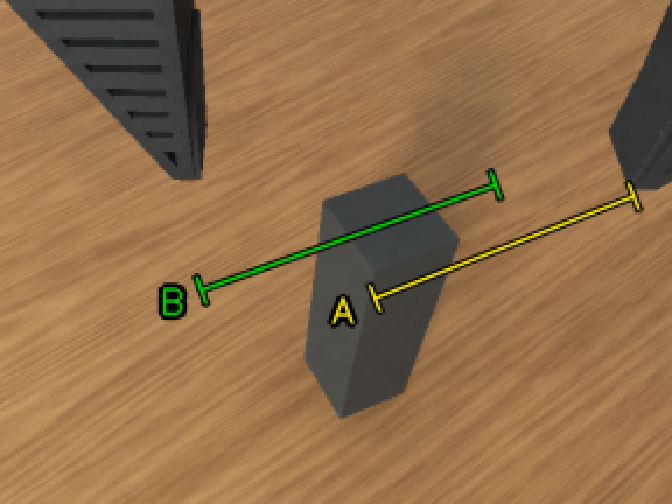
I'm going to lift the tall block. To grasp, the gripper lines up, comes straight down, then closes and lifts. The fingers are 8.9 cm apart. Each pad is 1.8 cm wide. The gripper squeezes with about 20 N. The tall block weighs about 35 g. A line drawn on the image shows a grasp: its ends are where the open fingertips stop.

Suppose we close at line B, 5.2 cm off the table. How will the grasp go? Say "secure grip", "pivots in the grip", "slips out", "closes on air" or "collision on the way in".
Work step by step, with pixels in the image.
Open fingertips: (201, 290) and (495, 185)
Way in: clear.
The fingers overlap it by 1.8 cm from their tips.
Width at the pads: 2.2 cm
Once gripped, the pads press on it head-on.
Weight: about 35 g
Center of mass: (368, 309), 1.0 cm horizontally from the middle of where it's gripped
The pads can hold that.
Answer: secure grip
